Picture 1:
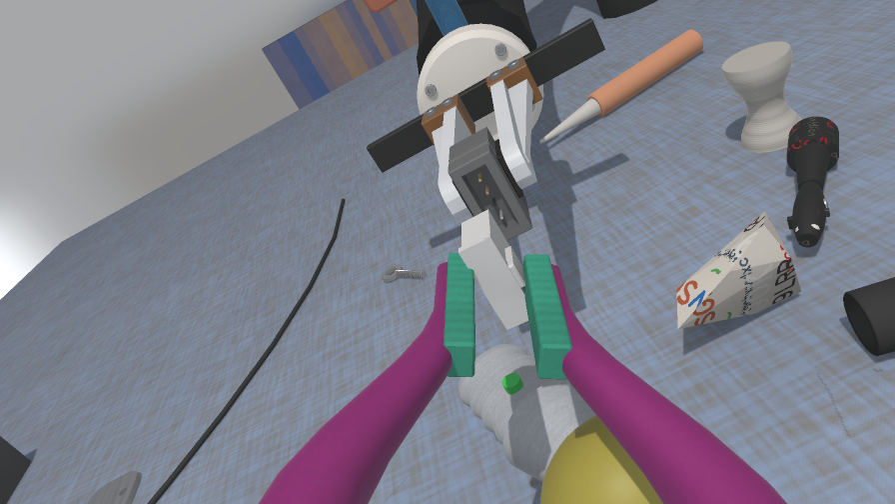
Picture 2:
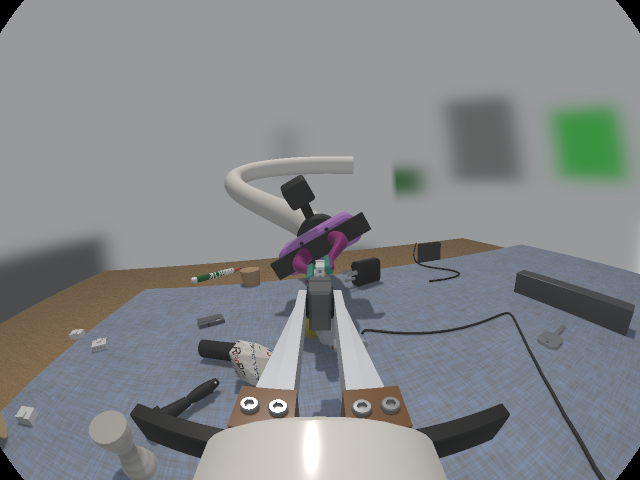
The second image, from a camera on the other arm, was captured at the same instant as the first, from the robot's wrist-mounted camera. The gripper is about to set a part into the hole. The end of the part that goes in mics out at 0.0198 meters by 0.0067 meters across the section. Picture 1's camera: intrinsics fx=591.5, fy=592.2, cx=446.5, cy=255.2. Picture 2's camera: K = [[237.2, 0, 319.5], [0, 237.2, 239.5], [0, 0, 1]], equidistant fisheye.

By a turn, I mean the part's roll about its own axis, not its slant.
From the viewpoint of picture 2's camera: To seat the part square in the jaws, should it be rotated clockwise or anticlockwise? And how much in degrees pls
anticlockwise, 30°
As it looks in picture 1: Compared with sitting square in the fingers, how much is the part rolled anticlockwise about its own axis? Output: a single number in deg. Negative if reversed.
30
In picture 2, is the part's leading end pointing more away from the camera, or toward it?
toward
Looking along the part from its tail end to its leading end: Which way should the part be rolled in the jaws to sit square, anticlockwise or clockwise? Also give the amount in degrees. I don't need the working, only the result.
clockwise, 30°
